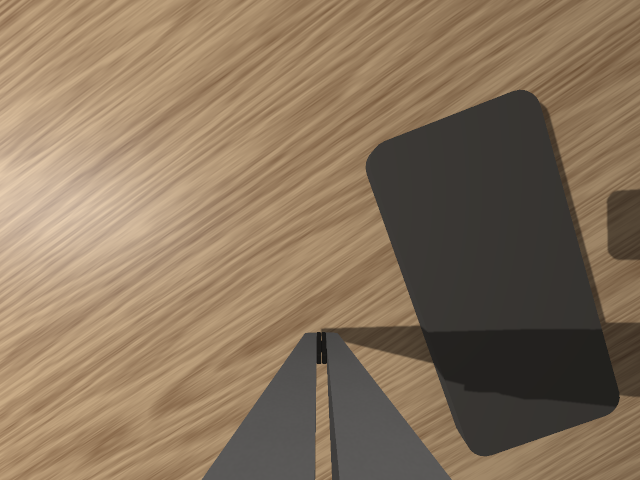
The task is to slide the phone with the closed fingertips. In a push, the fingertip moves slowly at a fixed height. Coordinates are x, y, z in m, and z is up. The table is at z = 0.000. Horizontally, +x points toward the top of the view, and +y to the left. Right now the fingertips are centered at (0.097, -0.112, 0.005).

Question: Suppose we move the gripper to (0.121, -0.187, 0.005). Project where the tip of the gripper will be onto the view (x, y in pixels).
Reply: (474, 288)

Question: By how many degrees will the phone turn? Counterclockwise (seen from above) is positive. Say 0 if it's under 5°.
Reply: 0

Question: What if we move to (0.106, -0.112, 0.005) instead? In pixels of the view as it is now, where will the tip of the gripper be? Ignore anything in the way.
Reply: (321, 319)

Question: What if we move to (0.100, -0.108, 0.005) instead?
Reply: (313, 330)

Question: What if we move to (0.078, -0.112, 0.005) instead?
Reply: (321, 373)

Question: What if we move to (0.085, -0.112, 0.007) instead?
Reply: (321, 361)
